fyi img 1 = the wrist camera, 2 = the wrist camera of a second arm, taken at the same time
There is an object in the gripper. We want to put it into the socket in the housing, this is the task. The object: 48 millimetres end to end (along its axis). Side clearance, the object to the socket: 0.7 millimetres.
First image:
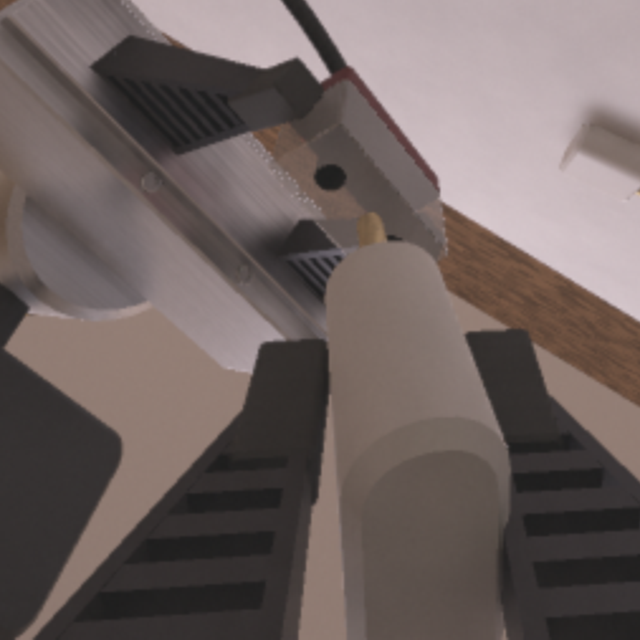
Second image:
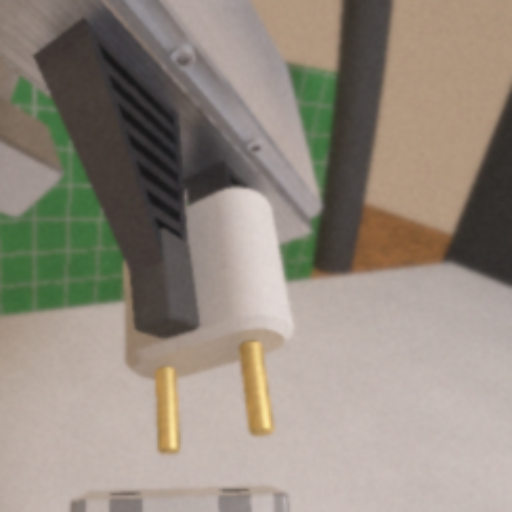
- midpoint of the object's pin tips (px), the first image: x=370, y=272
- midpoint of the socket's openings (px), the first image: x=361, y=213
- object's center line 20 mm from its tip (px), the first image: x=387, y=360
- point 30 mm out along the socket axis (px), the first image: x=350, y=361
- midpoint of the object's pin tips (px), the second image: x=213, y=443
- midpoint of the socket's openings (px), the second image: x=180, y=491
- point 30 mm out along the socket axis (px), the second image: x=176, y=325
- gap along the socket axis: 7.9 mm
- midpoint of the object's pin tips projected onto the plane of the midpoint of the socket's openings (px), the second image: x=215, y=491
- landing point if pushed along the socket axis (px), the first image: x=372, y=240
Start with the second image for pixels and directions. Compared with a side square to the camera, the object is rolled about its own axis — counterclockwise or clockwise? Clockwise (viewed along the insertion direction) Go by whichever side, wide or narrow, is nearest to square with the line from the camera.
clockwise
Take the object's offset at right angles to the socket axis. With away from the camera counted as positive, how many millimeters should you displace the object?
1.7 mm
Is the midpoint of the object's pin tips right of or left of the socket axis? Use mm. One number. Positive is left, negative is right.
-6.1
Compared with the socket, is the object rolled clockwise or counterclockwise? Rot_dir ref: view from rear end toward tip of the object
clockwise
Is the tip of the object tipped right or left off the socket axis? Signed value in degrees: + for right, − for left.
2
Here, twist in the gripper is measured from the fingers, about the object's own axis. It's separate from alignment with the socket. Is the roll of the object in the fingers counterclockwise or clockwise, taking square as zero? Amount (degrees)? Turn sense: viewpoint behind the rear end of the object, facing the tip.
0°
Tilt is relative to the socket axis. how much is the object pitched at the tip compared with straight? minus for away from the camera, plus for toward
+12°
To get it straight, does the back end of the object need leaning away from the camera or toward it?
Toward the camera
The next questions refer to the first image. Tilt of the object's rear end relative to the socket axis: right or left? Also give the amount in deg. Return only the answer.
8° right
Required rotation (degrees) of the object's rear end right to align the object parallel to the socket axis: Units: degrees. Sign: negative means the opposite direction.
-8
